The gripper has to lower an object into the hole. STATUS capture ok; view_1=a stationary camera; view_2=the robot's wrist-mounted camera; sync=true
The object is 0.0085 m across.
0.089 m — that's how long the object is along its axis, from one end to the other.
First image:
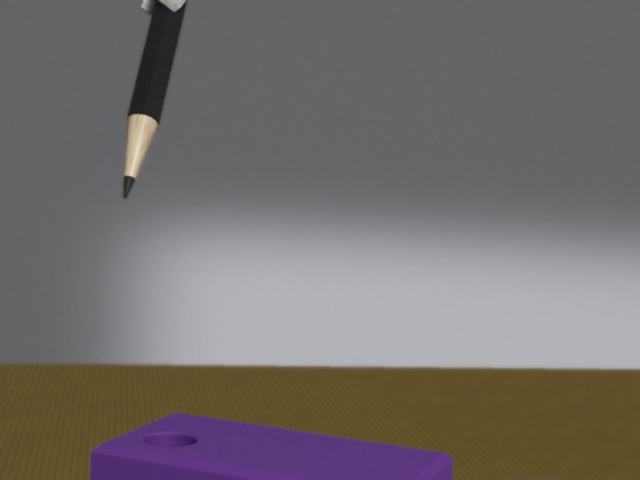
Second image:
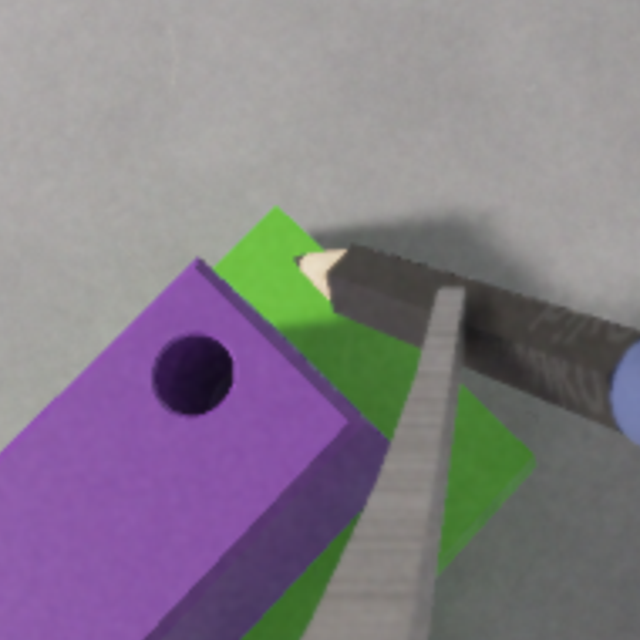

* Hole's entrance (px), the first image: [170, 438]
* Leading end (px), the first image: [124, 197]
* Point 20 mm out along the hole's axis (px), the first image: [173, 347]
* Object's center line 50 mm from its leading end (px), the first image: [166, 22]
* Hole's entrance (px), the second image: [194, 374]
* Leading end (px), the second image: [296, 259]
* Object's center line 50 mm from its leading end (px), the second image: [481, 325]
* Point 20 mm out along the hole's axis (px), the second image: [162, 355]
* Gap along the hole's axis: 50.4 mm
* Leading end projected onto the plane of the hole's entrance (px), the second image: [349, 324]
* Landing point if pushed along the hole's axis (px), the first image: [118, 415]

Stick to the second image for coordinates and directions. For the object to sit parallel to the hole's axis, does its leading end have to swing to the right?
Yes

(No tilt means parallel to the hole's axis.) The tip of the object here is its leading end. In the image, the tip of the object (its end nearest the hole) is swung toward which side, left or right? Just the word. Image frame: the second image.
left

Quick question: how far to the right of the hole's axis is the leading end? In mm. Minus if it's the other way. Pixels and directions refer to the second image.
21.8

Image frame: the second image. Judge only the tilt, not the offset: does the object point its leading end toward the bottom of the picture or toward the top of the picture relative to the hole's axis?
Up

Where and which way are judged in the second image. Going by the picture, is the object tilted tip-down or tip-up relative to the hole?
tip-up

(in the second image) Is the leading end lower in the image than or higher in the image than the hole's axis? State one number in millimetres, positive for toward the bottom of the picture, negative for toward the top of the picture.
-6.9

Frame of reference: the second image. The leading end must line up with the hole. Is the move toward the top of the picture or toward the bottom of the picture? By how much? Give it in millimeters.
Down, 6.9 mm
